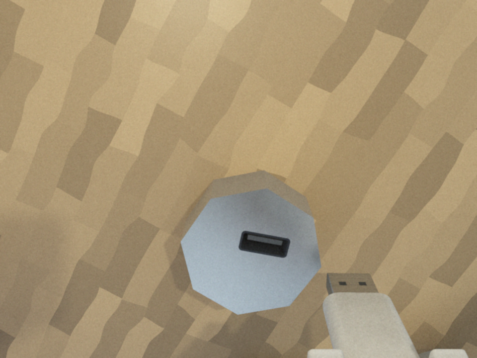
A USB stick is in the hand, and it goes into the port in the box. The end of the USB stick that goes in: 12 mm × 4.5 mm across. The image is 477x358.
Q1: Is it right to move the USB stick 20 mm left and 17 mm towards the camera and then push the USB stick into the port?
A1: Not yet. Twist the USB stick 11° clockwise, as seen from its rear end. Then make that move, and slide it straight in.
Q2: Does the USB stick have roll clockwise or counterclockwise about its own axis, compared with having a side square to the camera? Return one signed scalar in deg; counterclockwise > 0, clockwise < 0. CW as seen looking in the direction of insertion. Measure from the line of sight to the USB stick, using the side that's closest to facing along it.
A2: -22
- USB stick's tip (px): (347, 279)
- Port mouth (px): (264, 244)
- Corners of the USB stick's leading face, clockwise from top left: (326, 272), (370, 272), (368, 287), (325, 286)
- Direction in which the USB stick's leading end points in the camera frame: [0.02, -0.33, 0.95]
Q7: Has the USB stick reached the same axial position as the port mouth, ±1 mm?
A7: Yes
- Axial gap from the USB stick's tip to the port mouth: 0 mm
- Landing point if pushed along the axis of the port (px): (347, 279)
